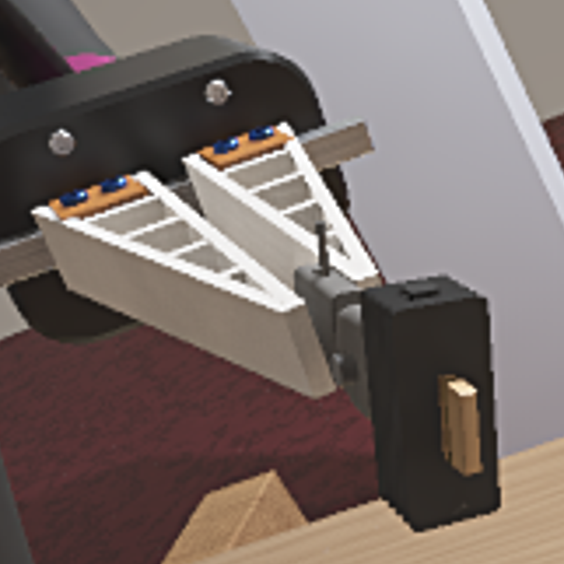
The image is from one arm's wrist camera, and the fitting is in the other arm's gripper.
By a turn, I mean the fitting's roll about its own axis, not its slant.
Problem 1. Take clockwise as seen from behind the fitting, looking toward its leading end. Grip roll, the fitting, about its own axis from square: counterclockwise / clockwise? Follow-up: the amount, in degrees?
13.1 degrees counterclockwise
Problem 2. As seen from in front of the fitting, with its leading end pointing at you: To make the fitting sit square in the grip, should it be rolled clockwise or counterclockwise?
counterclockwise
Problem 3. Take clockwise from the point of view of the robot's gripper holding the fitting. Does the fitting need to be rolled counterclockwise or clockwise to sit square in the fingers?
clockwise
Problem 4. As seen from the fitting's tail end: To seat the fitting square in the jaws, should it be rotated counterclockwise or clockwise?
clockwise
